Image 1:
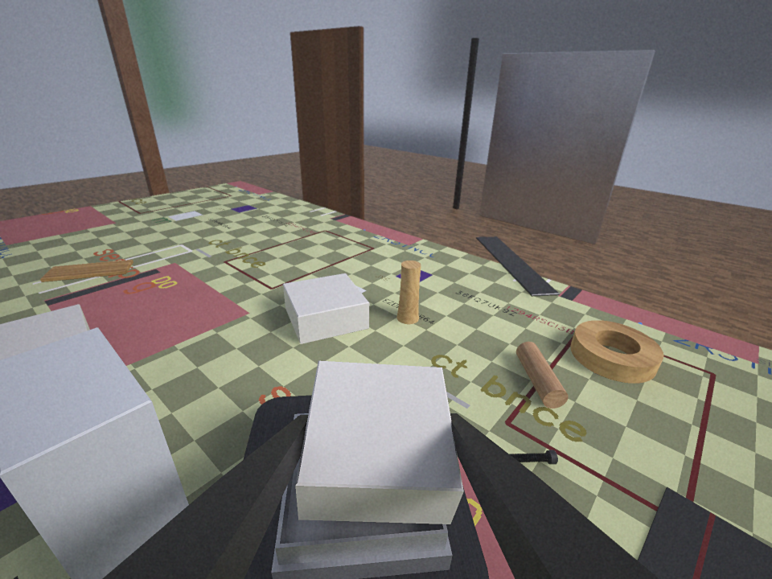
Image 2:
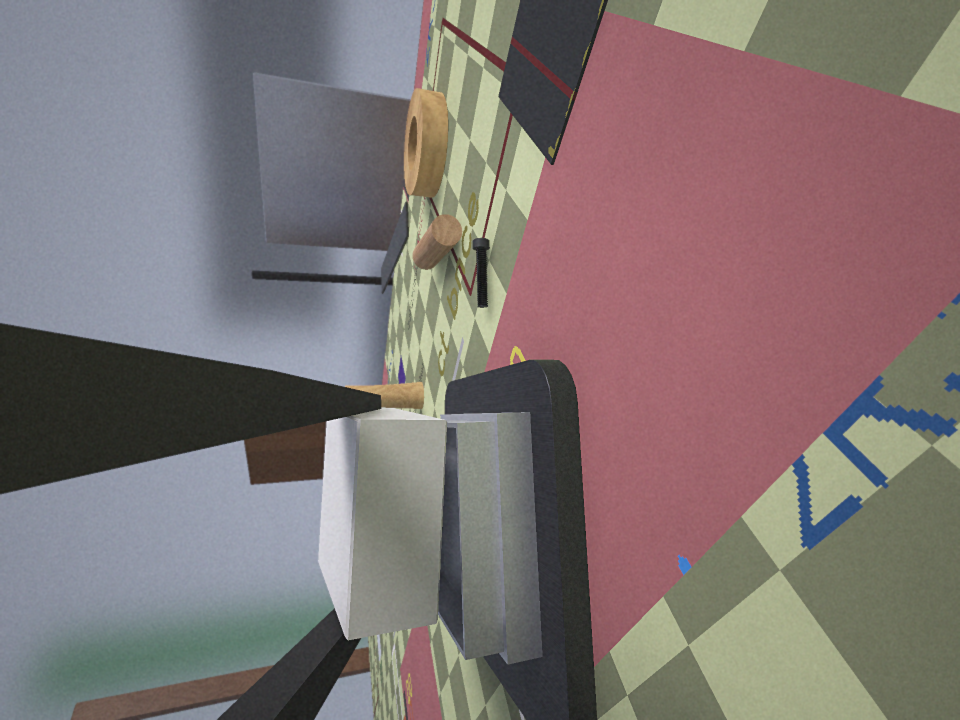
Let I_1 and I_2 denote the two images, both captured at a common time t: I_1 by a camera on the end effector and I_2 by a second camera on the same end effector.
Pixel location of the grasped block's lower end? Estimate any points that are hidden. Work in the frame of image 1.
[376, 452]
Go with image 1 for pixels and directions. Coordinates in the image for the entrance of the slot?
[360, 464]
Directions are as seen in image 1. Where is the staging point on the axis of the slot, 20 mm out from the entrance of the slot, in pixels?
[359, 428]
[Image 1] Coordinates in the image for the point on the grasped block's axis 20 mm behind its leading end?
[380, 420]
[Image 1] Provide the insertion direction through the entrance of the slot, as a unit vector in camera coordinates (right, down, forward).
[-0.03, 0.88, 0.48]
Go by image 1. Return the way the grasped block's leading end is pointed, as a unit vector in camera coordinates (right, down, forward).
[-0.09, 0.81, 0.58]
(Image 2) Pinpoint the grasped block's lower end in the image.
[412, 497]
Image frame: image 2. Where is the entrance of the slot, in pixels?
[434, 516]
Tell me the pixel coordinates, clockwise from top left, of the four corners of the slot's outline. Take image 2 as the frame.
[415, 424], [456, 427], [463, 652], [419, 580]
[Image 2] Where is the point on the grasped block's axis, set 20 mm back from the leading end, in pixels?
[343, 502]
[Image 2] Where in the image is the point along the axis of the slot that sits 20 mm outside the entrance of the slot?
[366, 523]
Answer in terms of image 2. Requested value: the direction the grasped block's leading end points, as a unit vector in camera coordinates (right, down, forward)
[0.90, 0.06, 0.43]
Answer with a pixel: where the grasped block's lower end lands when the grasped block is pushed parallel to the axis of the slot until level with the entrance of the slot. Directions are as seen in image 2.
[434, 495]
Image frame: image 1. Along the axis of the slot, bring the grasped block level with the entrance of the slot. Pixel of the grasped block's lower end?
[375, 463]
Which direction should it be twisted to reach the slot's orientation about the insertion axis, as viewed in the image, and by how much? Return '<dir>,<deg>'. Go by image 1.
counterclockwise,5
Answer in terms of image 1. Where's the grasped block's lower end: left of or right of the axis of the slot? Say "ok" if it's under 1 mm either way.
right
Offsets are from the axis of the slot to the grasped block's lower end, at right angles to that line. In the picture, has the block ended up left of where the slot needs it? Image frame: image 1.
No
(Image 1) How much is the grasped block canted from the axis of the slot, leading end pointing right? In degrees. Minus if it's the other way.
-3
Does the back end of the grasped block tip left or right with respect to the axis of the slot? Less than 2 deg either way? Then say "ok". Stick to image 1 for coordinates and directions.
right
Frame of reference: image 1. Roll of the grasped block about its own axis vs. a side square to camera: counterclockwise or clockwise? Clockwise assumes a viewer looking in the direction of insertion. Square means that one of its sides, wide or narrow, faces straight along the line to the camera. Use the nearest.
counterclockwise
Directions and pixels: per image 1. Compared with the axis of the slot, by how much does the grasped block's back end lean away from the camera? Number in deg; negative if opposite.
-7
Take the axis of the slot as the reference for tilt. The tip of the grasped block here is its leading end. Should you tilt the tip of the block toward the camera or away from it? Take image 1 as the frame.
toward
